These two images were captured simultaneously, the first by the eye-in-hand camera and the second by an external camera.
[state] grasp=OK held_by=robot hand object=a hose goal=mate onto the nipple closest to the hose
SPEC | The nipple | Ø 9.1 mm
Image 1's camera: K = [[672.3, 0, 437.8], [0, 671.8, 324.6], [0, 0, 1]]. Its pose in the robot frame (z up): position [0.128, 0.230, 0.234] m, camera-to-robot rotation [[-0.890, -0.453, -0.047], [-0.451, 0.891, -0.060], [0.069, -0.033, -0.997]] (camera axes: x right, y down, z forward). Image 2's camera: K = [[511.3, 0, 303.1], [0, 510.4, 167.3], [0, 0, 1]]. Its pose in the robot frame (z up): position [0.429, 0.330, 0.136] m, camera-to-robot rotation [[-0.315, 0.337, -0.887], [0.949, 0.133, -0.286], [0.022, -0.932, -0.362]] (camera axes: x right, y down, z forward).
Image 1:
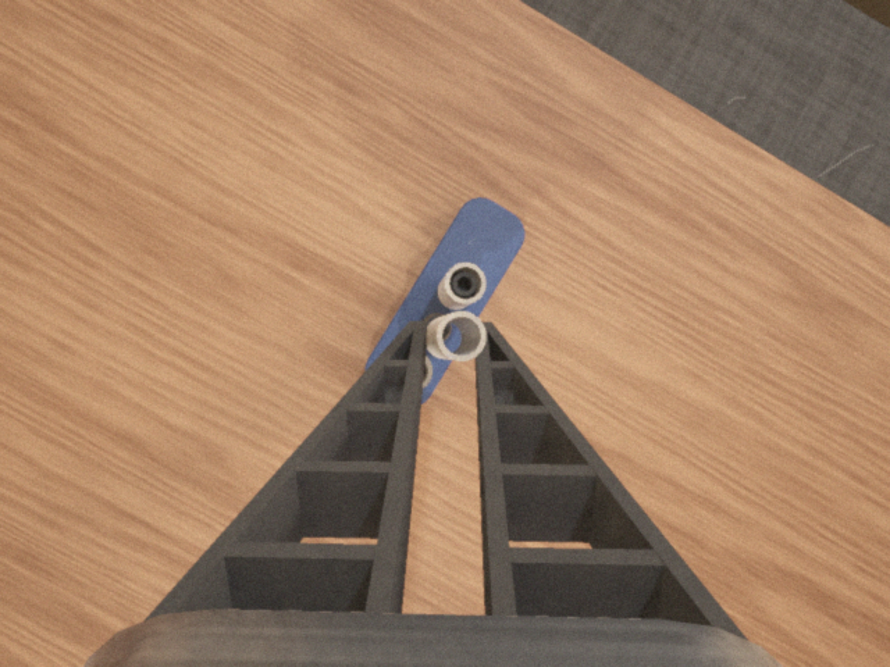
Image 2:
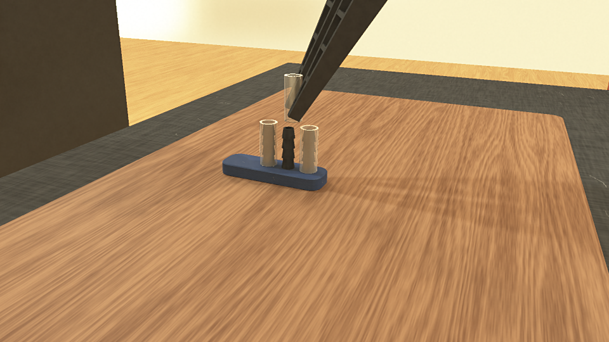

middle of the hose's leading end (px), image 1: (445, 337)
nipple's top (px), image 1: (438, 327)
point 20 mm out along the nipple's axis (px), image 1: (443, 324)
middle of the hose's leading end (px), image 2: (293, 120)
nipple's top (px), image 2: (288, 127)
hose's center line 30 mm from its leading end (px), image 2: (293, 75)
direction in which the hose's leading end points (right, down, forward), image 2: [-0.01, 0.95, 0.31]
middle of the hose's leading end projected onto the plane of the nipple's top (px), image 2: (293, 127)
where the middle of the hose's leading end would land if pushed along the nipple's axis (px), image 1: (443, 338)
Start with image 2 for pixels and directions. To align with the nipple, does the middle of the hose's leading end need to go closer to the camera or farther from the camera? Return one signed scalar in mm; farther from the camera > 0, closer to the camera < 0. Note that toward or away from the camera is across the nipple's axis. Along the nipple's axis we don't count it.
-2
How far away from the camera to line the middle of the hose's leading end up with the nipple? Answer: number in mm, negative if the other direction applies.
-2
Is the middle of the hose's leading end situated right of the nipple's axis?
yes
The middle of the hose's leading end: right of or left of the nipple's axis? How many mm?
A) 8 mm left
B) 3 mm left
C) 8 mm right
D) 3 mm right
D
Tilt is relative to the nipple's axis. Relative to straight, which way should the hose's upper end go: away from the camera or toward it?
Its upper end should go toward the camera.
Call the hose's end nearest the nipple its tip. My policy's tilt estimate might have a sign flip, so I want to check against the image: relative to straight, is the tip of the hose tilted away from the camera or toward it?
The tip is tilted toward the camera.
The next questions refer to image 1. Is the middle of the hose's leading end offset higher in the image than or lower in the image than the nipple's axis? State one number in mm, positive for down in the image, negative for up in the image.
3
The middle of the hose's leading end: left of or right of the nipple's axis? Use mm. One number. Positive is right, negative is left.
2
